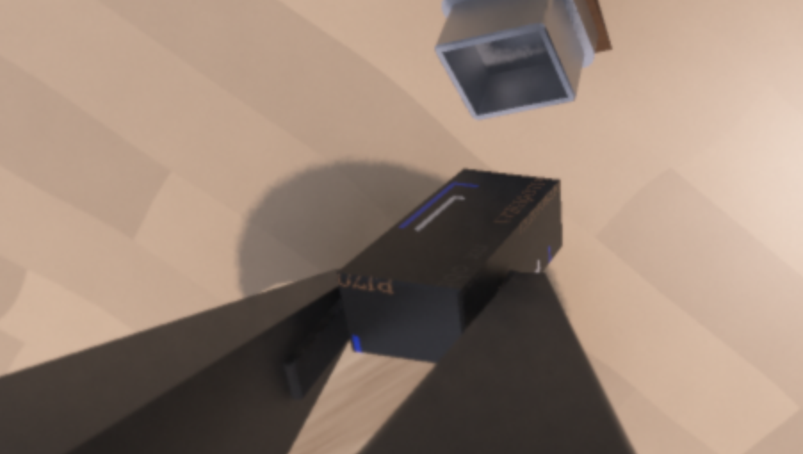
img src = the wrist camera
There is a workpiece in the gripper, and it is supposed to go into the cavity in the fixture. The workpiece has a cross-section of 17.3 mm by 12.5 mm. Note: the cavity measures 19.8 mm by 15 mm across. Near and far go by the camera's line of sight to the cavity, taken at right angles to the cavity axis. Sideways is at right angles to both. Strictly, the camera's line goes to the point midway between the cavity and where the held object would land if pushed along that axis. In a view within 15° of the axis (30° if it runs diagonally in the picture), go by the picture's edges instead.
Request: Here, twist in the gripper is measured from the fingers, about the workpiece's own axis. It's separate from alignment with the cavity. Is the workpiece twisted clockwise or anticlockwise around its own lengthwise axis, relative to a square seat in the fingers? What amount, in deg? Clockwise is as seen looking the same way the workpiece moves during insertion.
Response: 1.8° clockwise

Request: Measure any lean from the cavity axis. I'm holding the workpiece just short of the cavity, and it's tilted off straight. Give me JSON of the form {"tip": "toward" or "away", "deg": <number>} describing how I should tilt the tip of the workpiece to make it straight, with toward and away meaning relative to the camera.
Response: {"tip": "toward", "deg": 15.4}

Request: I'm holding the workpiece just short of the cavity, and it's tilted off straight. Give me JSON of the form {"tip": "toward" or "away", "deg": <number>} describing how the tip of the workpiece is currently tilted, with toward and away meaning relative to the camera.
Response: {"tip": "away", "deg": 15.4}

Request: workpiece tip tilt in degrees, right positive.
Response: 15.4

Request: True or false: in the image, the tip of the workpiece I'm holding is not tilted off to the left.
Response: True

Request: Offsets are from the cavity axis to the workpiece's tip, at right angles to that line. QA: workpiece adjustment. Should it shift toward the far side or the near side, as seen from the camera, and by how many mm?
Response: Near side, 3.7 mm

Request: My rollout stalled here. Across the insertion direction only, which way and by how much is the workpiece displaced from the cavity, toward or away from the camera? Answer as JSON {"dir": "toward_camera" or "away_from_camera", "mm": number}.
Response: {"dir": "away_from_camera", "mm": 3.7}

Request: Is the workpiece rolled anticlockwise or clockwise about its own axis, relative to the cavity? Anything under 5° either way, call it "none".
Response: Clockwise

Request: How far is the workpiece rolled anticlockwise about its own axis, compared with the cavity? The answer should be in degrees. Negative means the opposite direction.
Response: -14.9

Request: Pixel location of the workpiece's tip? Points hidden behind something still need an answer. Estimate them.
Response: (515, 206)

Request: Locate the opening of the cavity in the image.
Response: (506, 75)

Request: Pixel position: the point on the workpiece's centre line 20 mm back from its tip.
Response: (467, 256)

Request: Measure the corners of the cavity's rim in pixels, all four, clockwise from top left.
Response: (441, 52), (539, 30), (568, 97), (476, 115)

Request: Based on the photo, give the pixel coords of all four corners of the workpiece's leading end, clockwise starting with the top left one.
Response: (467, 170), (558, 180), (561, 241), (473, 230)

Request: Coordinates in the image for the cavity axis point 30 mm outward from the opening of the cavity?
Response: (474, 178)

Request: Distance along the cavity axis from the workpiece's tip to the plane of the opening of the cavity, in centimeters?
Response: 3.00 cm

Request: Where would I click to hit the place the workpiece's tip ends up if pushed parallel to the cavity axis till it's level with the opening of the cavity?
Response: (541, 103)
